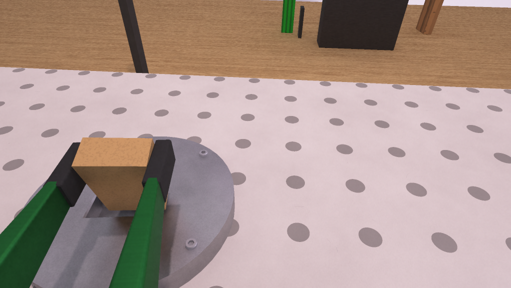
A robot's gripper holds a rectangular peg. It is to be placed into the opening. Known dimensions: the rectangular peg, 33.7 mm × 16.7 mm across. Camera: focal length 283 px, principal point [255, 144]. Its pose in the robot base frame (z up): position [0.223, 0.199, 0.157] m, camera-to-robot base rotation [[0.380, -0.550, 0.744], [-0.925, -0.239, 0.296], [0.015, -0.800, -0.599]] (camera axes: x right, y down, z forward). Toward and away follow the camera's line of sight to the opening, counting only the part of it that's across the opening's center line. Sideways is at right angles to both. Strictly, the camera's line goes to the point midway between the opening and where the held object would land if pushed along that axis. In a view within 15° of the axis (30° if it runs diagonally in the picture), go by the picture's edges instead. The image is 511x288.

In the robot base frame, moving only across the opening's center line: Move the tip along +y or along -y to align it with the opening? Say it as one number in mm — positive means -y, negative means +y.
-13
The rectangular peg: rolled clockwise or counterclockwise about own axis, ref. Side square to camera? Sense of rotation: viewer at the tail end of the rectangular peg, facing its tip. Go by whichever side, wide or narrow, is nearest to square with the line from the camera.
Clockwise
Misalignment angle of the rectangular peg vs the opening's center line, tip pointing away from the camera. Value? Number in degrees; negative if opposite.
16.8
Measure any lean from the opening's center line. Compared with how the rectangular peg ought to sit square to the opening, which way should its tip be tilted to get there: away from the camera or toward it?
Toward it
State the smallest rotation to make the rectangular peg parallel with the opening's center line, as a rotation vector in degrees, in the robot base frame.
[-10, 14, 0]
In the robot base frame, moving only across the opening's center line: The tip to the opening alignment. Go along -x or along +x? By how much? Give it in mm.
-x, 6 mm
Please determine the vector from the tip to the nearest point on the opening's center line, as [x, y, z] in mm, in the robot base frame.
[-5.8, 12.7, 0.0]
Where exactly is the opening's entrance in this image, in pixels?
[120, 203]
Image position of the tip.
[140, 197]
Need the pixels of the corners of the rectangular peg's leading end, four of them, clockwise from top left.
[115, 185], [169, 185], [165, 209], [109, 210]
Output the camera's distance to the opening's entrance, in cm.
20.5 cm
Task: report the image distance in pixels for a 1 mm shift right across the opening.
1.8
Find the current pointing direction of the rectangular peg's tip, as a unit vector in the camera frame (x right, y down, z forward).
[-0.08, 0.58, 0.81]
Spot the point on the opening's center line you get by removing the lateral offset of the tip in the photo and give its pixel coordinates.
[117, 198]
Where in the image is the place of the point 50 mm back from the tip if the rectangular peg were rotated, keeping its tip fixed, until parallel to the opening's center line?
[118, 132]
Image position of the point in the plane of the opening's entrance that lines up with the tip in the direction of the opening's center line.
[142, 203]
